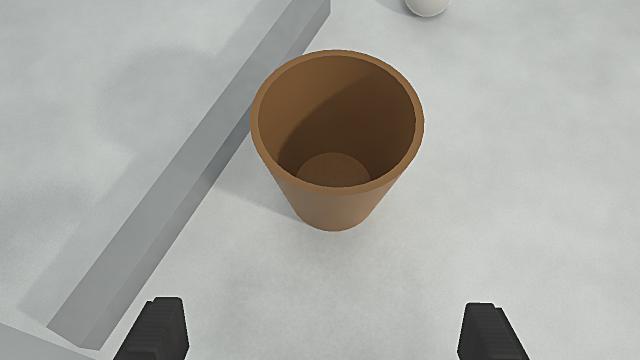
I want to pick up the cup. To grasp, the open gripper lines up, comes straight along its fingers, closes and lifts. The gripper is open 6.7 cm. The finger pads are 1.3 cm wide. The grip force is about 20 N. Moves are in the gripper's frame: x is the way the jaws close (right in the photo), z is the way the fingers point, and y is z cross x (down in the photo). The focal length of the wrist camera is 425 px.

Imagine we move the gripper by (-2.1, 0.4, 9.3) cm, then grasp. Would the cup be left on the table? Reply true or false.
true

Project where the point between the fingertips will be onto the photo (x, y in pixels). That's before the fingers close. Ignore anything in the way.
(277, 180)

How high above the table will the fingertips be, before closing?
5.0 cm

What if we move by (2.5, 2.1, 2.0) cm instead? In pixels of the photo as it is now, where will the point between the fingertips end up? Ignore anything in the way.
(404, 331)

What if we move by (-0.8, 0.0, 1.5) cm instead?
(294, 285)

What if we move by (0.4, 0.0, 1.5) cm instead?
(336, 285)

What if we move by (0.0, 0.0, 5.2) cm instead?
(324, 219)

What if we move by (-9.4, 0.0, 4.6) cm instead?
(52, 224)
